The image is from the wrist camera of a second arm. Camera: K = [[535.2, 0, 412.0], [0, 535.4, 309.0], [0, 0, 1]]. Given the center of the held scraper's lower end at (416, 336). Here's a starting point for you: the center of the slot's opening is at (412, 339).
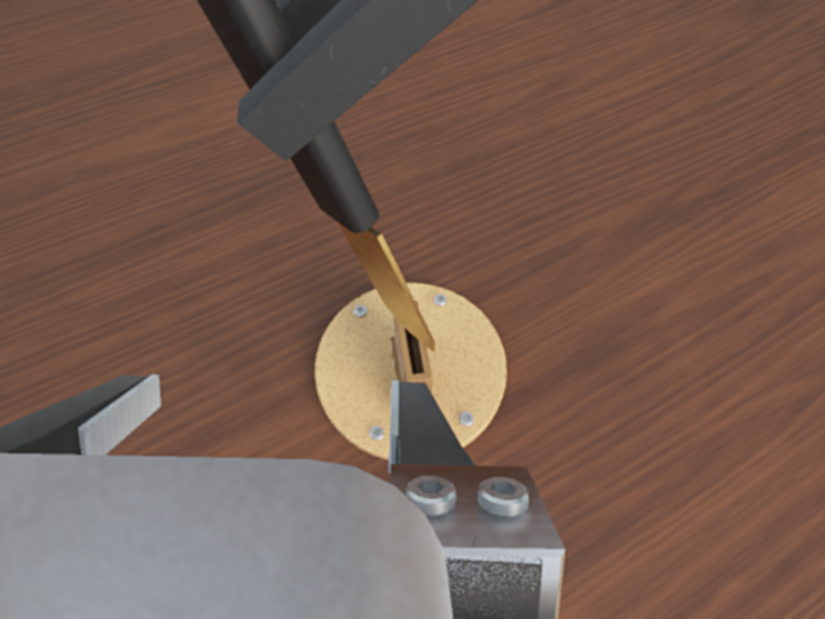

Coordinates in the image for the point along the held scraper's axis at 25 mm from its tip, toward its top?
(389, 285)
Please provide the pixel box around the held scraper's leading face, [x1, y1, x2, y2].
[399, 321, 434, 351]
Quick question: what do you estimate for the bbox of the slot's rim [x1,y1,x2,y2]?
[400, 306, 424, 374]
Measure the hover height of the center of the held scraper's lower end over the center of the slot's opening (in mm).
26.8
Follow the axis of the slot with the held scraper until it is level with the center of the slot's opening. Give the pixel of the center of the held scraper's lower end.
(415, 370)
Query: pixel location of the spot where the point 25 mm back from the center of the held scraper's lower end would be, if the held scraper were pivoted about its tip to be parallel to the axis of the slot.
(417, 295)
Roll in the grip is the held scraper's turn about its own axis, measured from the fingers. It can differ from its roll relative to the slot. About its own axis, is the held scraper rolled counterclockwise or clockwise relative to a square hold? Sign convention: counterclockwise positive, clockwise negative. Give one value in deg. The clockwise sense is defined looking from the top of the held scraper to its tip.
31
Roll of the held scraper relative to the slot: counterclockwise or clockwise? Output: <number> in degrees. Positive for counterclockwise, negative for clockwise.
31
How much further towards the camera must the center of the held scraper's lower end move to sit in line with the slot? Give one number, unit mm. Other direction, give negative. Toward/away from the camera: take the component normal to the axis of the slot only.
-12.4
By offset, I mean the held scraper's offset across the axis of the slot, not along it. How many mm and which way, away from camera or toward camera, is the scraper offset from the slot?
12.4 mm toward the camera.
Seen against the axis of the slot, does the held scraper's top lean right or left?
Left
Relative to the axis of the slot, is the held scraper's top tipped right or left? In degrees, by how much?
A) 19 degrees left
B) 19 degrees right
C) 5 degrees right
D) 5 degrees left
A
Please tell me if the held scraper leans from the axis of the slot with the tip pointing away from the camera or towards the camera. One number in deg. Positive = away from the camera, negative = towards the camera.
-10
